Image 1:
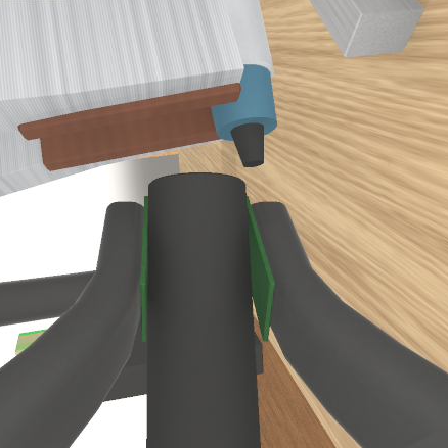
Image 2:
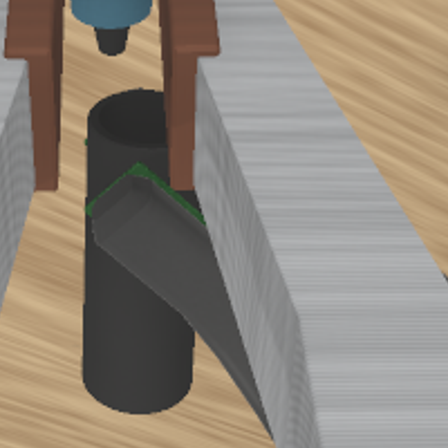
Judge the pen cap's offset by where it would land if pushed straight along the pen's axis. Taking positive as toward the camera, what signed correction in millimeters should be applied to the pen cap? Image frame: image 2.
-11.1 mm

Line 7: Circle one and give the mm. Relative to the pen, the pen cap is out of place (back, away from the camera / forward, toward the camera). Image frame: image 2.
Forward, toward the camera, 11.1 mm

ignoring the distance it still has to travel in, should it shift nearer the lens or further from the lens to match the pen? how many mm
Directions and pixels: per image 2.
further from the lens, 11.1 mm

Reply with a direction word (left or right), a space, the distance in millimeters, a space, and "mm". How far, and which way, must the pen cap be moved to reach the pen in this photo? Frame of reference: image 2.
left 4.8 mm

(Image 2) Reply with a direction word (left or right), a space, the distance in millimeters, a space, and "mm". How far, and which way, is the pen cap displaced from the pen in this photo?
right 4.8 mm

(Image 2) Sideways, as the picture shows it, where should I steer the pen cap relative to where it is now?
Further left

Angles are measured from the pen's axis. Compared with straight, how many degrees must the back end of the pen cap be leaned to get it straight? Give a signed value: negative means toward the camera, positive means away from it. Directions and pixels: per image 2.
+6°

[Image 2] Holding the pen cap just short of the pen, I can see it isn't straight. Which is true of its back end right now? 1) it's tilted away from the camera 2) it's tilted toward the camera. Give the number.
2

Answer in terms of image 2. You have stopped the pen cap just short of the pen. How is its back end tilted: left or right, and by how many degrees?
Left, 2°
